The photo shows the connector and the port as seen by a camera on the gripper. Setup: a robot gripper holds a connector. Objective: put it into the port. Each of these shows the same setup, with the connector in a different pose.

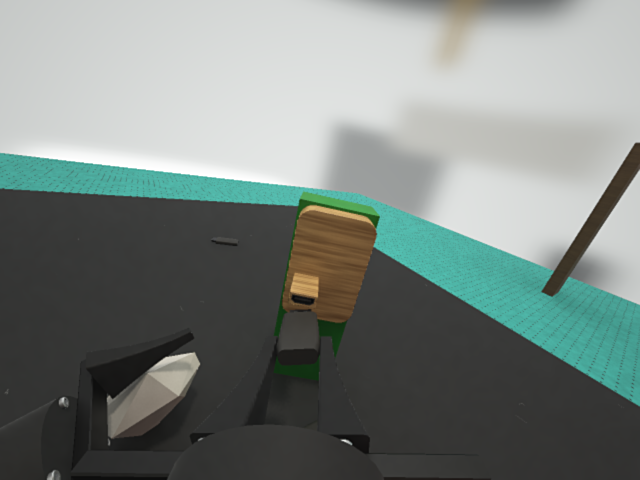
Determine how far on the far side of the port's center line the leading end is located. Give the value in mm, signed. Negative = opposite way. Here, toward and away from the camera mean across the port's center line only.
3.1
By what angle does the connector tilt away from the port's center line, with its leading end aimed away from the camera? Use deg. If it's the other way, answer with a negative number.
16
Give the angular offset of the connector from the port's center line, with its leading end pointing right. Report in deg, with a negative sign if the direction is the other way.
-2
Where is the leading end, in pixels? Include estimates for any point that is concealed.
(300, 312)

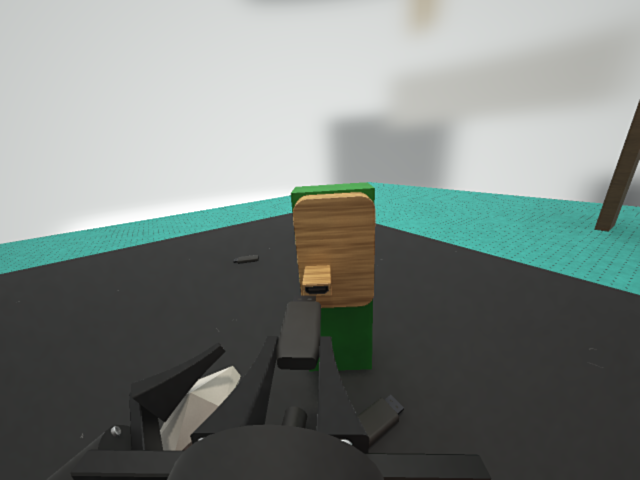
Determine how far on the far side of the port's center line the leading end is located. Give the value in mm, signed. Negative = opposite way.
1.4
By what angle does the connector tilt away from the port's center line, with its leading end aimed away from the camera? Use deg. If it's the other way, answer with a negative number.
0
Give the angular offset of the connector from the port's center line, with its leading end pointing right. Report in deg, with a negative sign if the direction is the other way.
0
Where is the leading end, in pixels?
(305, 298)

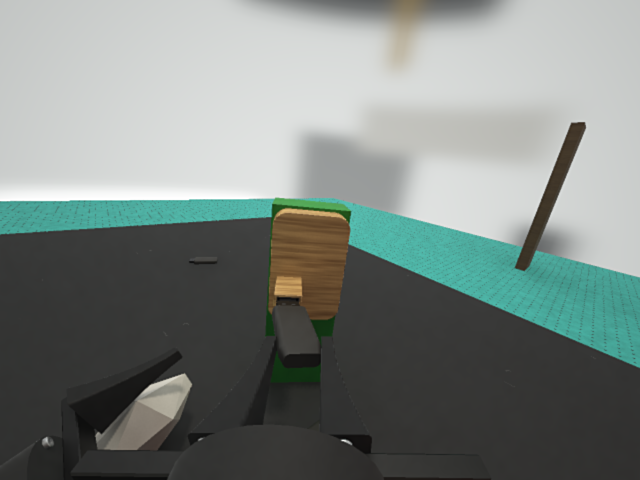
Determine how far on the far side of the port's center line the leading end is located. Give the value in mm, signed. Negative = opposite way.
-5.4
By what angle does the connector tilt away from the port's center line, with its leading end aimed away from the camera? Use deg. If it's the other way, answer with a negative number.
4
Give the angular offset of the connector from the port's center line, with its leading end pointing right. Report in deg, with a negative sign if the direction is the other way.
-9
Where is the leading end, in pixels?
(287, 304)

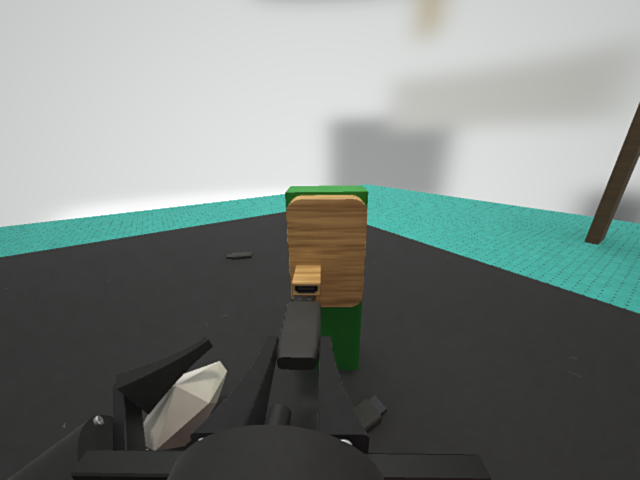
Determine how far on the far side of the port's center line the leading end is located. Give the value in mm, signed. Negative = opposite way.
0.0
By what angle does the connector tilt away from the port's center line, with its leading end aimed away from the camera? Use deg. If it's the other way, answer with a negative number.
0
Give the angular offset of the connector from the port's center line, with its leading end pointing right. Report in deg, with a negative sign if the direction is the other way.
0
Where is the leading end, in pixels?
(305, 298)
